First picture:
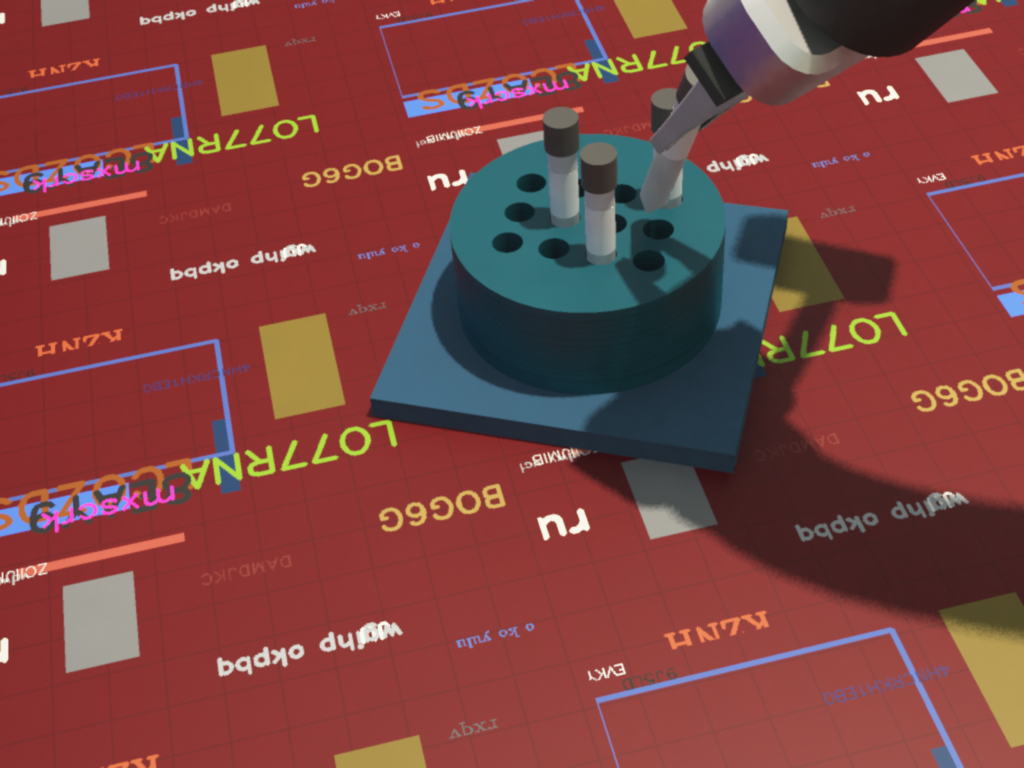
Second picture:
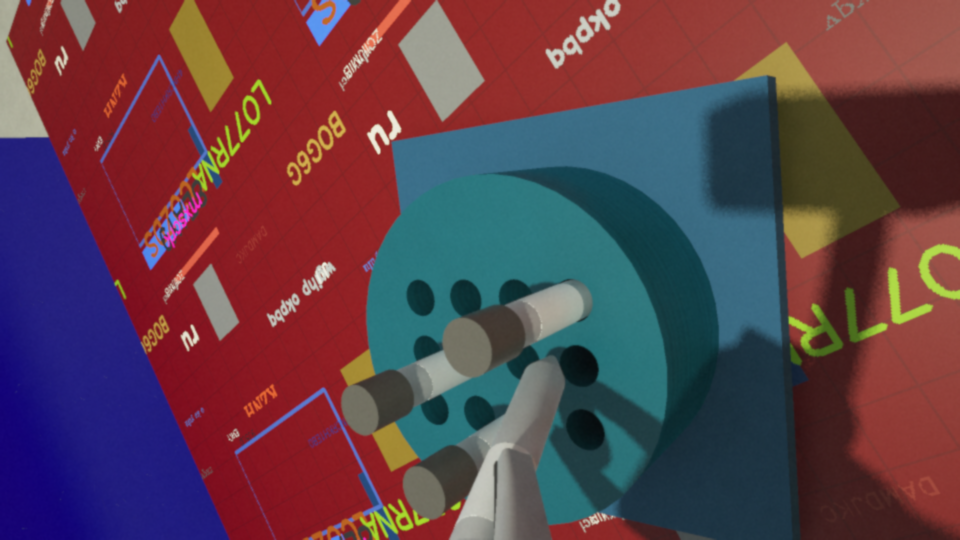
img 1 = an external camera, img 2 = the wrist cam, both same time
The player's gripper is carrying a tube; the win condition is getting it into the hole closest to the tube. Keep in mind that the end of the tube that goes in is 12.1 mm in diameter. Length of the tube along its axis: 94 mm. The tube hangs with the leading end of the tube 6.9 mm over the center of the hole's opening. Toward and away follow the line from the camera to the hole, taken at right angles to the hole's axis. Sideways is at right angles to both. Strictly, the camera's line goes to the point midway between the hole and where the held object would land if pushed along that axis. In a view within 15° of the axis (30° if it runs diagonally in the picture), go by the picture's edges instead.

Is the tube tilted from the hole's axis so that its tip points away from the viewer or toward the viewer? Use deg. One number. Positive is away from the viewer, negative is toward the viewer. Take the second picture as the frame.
6
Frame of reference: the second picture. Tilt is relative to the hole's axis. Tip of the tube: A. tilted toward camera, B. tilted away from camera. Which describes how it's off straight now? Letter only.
B
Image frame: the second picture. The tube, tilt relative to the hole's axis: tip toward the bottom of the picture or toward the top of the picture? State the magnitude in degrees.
21° up
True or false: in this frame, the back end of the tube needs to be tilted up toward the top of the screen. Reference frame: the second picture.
True
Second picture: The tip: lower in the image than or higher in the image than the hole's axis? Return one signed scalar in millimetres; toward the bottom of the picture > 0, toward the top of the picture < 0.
-5.7
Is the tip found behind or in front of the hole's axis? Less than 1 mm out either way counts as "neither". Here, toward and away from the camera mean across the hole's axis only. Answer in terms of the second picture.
Behind
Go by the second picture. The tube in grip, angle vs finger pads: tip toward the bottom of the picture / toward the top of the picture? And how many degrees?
8° up
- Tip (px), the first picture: [648, 209]
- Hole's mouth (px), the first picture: [658, 229]
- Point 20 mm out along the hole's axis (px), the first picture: [658, 192]
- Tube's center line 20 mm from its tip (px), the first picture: [659, 184]
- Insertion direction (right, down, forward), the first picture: [0.06, 0.69, 0.72]
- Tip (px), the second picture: [551, 359]
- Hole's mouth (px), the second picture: [578, 366]
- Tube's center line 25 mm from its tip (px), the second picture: [532, 409]
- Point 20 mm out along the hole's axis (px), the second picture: [545, 386]
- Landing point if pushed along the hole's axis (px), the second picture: [563, 353]
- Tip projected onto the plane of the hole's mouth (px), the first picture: [648, 222]
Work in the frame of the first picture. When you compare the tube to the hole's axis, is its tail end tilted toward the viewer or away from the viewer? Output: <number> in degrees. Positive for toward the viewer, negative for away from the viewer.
18
